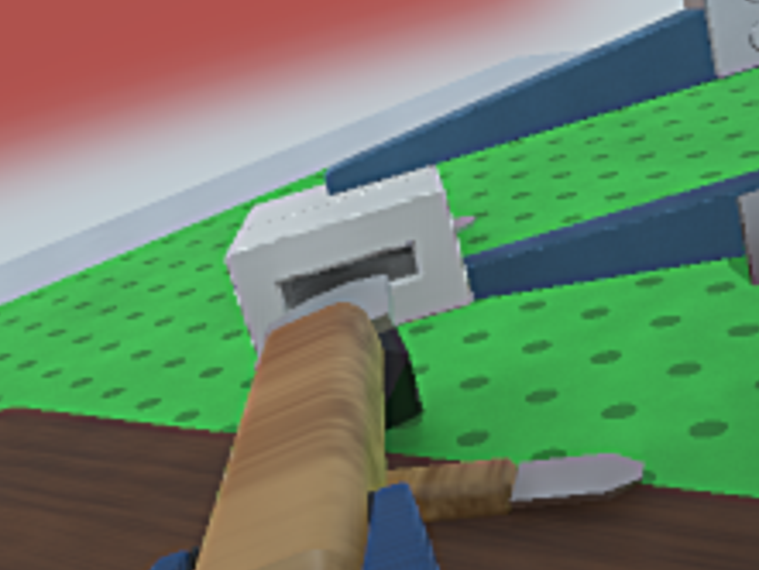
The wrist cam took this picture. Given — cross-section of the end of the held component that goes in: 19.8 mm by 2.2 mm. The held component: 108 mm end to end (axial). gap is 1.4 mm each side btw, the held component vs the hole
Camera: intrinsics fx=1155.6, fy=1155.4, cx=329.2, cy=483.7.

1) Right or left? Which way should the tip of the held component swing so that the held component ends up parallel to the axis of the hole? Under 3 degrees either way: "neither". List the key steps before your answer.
Tip at (331, 293)
50 mm back along its center line: (317, 394)
If it were straight, that would be at (317, 394)
The difference has a component of 0.0 px right
At about 8.33 px/mm, that's 0.0 / 8.33 = 0.0 mm
Its tail end leans asin(0.0 / 50) = 0° that way
So: neither
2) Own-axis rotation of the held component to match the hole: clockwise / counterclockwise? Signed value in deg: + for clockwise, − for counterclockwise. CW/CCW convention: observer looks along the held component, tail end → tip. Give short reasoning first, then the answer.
Across its tip, its midline runs from (309, 303) to (352, 284)
Matched to the hole, that would run from (308, 300) to (353, 287)
So it's rolled about 7° counterclockwise
So: +7
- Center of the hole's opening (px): (348, 279)
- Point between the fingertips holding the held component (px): (294, 548)
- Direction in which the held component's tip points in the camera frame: [0.03, -0.39, 0.92]
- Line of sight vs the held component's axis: 14 degrees
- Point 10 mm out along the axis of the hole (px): (347, 294)
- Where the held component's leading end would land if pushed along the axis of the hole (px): (332, 285)
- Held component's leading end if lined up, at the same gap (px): (348, 287)
